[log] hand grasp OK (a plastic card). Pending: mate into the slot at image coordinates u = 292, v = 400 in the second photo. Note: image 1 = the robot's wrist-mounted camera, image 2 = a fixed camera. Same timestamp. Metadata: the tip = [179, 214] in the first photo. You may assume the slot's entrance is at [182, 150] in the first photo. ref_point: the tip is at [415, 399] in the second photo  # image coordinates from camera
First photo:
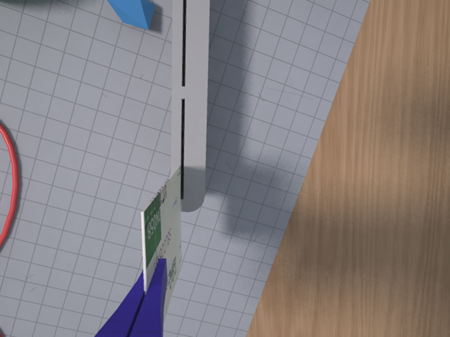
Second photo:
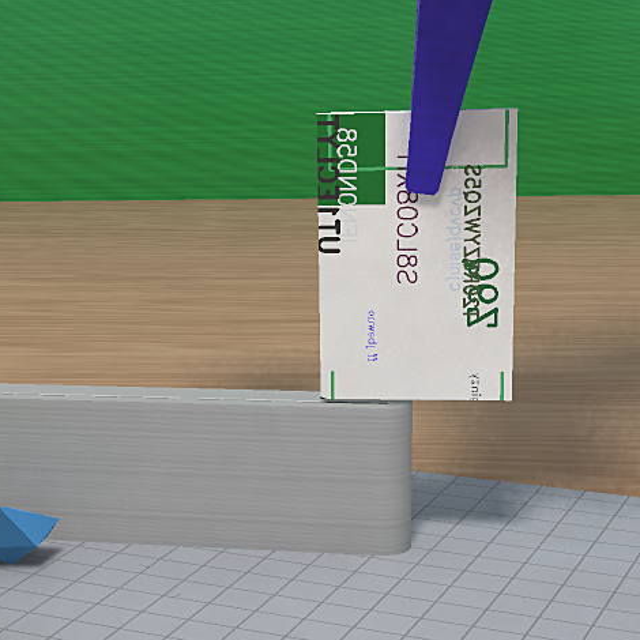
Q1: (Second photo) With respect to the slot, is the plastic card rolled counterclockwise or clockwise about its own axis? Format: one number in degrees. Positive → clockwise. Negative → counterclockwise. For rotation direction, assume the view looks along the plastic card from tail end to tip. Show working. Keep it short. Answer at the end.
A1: Across its tip, its midline runs from [325, 398] to [506, 400]
Matched to the slot, that would run from [325, 397] to [506, 401]
So it's rolled about 2° counterclockwise
Answer: -2

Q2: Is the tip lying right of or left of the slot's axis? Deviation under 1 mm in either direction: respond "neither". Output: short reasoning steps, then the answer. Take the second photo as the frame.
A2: Tip at [415, 399], slot at [292, 400]
Gap along the axis ≈ 1.6 mm
Pushed straight in, it lands at [415, 405]
Its miss has a component of 123.0 px right
Scale that way ≈ 3.47 px/mm
Offset = 123.0 / 3.47 = 35.4 mm
Answer: right

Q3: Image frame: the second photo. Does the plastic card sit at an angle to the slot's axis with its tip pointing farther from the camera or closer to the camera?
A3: farther
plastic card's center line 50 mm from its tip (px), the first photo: [164, 249]
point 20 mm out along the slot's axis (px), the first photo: [183, 155]
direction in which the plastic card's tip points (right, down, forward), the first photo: [0.00, -0.17, 0.99]
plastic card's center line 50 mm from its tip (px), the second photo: [415, 235]
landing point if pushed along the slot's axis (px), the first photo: [179, 213]

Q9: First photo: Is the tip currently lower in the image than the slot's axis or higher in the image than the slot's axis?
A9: lower

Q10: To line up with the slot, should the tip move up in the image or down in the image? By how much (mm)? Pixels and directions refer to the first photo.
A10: up, 35.5 mm
